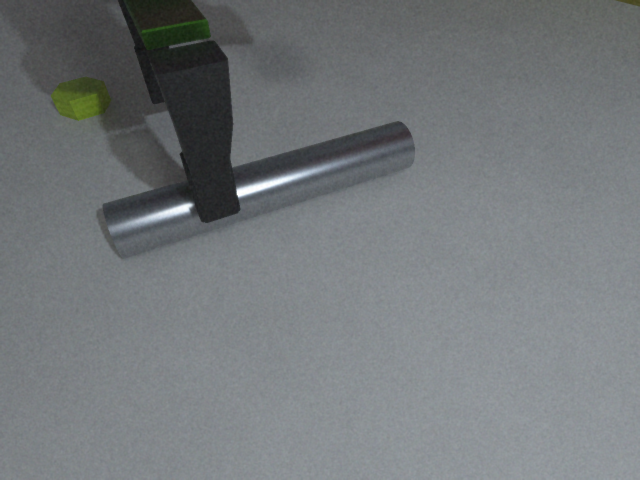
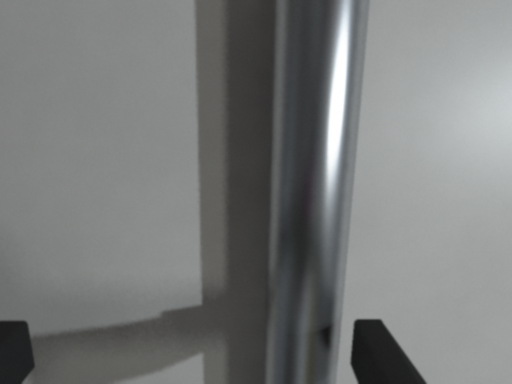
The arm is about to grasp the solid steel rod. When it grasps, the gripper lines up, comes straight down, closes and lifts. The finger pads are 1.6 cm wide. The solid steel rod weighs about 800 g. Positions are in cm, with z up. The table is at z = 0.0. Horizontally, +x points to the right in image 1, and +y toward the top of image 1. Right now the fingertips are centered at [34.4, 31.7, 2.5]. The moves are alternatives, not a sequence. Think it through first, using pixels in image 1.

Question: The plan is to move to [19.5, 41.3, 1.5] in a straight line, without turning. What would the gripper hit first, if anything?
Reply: Path of the gripper's tip: [188, 145] to [15, 84]
Height above the table: 2.5 cm to 1.5 cm
After 0.9 cm, a finger hits the solid steel rod at [218, 194].
Answer: The solid steel rod

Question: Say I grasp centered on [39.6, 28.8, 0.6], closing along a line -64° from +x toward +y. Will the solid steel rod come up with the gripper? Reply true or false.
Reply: Open fingertips: [247, 152] and [324, 276]
Their height above the table: 0.6 cm
Way in: clear.
The fingers overlap it by 2.3 cm from their tips.
Width at the pads: 2.8 cm
Once gripped, the pads press on it head-on.
Weight: about 800 g
Center of mass: [271, 184], 0.1 cm horizontally from the middle of where it's gripped
The pads can hold that.
Answer: true

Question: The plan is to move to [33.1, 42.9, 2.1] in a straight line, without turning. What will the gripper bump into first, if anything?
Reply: Path of the gripper's tip: [188, 145] to [203, 63]
Height above the table: 2.5 cm to 2.1 cm
After 0.7 cm, a finger hits the solid steel rod at [232, 190].
Answer: The solid steel rod

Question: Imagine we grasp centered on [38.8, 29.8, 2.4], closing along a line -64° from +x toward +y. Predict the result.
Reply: Open fingertips: [232, 117] and [307, 233]
Their height above the table: 2.4 cm
Way in: clear.
The fingers overlap it by 0.4 cm from their tips.
They meet a corner or a slope.
That's too steep for friction to hold.
Answer: It slips out of the fingers as they lift.

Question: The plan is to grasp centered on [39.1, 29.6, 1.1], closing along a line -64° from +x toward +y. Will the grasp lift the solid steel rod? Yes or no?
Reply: Open fingertips: [239, 137] and [314, 255]
Their height above the table: 1.1 cm
Way in: clear.
The fingers overlap it by 1.7 cm from their tips.
Width at the pads: 2.7 cm
Once gripped, the pads press on it head-on.
Weight: about 800 g
Center of mass: [271, 184], 0.0 cm horizontally from the middle of where it's gripped
The pads can hold that.
Answer: Yes

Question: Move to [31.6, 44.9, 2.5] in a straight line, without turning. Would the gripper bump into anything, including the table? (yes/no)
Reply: Path of the gripper's tip: [188, 145] to [188, 46]
Height above the table: 2.5 cm to 2.5 cm
After 0.7 cm, a finger hits the solid steel rod at [231, 190].
Answer: yes

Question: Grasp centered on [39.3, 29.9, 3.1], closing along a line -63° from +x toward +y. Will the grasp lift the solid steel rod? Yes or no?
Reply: Open fingertips: [237, 106] and [321, 219]
Their height above the table: 3.1 cm
Way in: clear.
Between the pads: nothing. They close 0.3 cm short of it.
Answer: No
